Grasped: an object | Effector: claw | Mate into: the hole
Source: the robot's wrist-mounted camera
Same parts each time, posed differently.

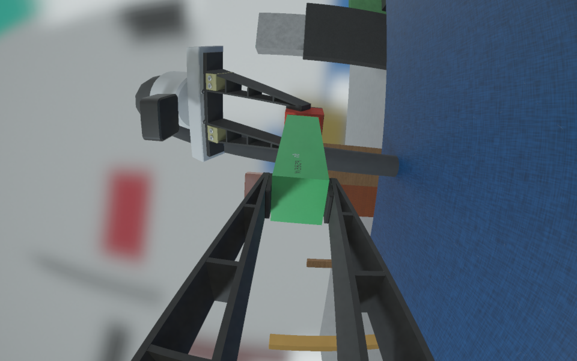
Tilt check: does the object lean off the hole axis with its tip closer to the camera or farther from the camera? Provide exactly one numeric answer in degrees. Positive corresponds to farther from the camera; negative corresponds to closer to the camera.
0
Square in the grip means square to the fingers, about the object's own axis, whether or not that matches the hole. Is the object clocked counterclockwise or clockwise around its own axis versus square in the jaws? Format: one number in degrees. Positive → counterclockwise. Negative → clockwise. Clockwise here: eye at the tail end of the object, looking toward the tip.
0
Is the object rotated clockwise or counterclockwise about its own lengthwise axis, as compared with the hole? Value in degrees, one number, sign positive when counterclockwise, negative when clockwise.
0
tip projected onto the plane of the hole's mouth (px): [301, 126]
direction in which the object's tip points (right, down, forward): [0.06, -0.48, 0.87]

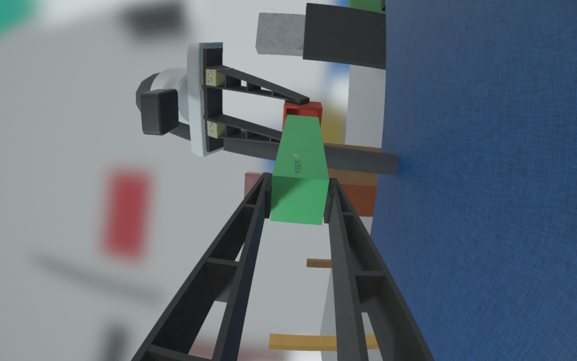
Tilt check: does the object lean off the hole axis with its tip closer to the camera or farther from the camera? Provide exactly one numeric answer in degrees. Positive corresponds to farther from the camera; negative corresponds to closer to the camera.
0
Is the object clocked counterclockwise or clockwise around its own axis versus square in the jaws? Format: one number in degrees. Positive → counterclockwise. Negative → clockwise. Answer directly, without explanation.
0
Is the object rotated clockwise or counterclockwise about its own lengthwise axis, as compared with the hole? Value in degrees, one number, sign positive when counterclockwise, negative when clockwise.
0
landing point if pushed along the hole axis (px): [301, 125]
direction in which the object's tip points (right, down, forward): [0.06, -0.48, 0.87]

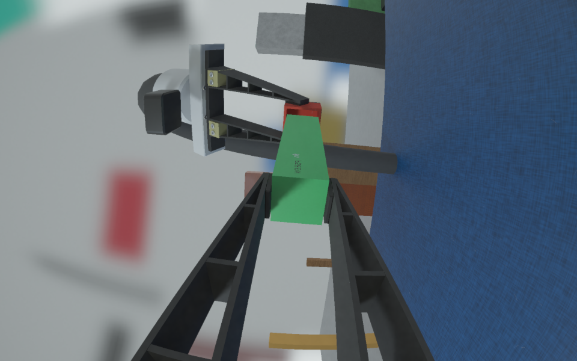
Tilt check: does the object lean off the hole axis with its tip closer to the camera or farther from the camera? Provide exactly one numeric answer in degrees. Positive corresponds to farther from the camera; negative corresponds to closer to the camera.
0
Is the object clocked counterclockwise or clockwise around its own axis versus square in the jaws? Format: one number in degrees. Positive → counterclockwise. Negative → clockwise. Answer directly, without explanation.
0
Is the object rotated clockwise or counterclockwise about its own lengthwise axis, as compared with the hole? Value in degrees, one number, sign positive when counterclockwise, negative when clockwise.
0
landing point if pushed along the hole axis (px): [301, 122]
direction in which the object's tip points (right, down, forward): [0.06, -0.48, 0.87]

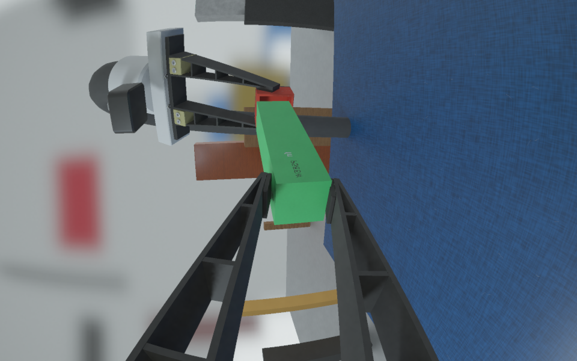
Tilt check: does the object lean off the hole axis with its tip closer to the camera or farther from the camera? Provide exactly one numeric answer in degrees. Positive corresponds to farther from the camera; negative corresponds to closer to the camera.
0
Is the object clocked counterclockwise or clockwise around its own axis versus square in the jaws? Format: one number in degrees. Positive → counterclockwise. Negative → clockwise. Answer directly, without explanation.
-1
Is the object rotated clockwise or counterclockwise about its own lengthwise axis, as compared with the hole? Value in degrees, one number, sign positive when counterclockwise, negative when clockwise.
1
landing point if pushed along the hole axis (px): [268, 102]
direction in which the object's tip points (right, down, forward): [-0.18, -0.59, 0.79]

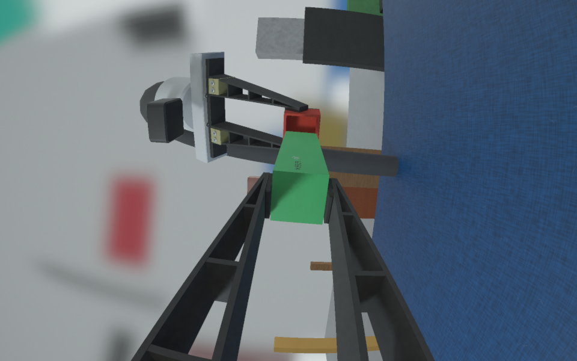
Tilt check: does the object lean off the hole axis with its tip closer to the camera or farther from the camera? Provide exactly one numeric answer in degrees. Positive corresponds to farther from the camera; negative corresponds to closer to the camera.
8
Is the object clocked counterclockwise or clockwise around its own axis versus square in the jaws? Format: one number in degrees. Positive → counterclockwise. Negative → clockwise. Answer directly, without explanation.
0
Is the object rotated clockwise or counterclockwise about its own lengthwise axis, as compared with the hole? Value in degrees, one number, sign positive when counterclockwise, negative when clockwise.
-1
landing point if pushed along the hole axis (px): [300, 136]
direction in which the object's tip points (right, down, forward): [0.05, -0.35, 0.94]

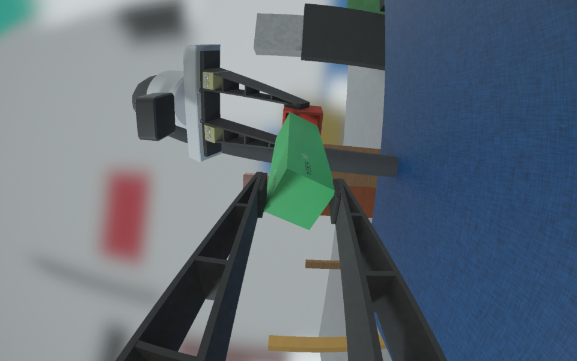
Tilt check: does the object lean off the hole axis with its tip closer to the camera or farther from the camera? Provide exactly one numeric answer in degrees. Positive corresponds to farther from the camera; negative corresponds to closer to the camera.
1
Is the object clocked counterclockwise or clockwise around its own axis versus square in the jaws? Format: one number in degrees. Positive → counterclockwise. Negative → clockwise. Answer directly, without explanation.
-23
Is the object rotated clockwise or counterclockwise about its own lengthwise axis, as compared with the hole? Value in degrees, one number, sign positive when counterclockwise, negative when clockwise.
-23
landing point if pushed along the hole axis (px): [296, 129]
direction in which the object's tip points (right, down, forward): [0.02, -0.47, 0.88]

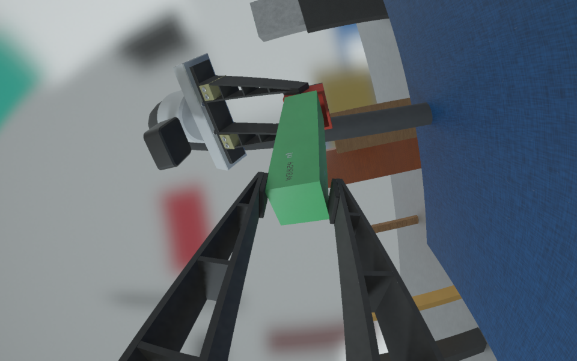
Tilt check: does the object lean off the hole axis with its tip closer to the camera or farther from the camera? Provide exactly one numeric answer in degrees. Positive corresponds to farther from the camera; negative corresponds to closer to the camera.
-6
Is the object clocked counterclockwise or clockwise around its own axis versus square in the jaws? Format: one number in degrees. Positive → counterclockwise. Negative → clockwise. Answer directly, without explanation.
19
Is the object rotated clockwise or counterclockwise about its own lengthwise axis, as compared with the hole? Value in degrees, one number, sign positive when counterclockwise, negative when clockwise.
0
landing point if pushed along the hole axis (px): [304, 107]
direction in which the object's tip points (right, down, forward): [0.08, -0.65, 0.75]

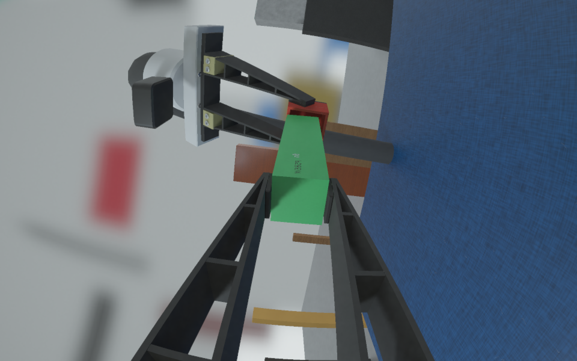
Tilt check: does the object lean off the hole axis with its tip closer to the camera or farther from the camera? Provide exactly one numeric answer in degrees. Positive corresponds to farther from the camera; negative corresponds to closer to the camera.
6
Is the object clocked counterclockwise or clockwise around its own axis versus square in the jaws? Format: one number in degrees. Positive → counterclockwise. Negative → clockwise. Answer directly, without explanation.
0
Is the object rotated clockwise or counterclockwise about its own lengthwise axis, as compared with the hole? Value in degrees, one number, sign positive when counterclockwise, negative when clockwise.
4
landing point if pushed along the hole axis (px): [301, 129]
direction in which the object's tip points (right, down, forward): [0.06, -0.48, 0.87]
